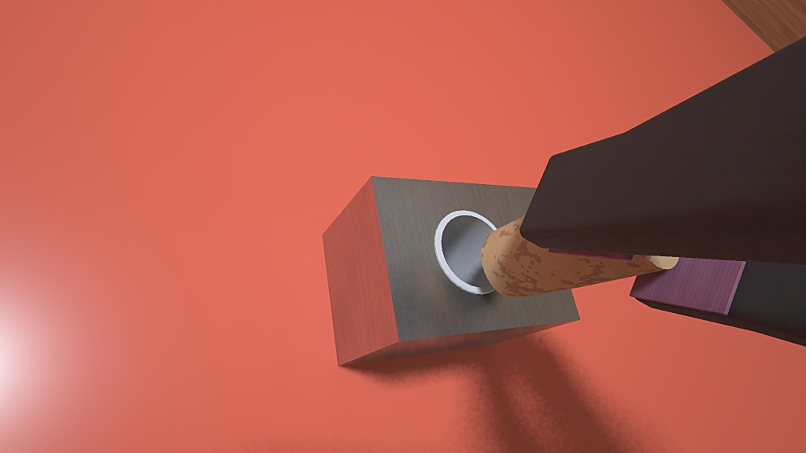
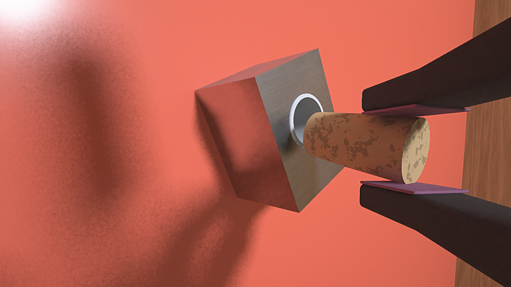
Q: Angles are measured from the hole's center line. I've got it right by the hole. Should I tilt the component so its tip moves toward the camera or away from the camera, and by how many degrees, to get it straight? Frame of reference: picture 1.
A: Tip away from the camera, 6°
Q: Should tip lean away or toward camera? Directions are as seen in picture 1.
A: away
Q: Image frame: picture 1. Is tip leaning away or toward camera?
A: toward
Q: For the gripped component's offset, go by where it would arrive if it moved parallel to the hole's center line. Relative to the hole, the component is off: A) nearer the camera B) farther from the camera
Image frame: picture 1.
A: B
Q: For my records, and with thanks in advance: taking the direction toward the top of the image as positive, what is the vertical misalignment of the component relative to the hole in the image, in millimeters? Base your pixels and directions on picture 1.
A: -8.5 mm
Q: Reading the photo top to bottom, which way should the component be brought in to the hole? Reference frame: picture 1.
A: Toward the top
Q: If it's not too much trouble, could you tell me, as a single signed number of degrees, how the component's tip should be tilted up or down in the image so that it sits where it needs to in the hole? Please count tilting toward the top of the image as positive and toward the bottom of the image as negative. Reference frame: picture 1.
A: -6°
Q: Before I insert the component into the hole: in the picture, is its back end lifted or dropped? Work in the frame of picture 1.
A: Dropped
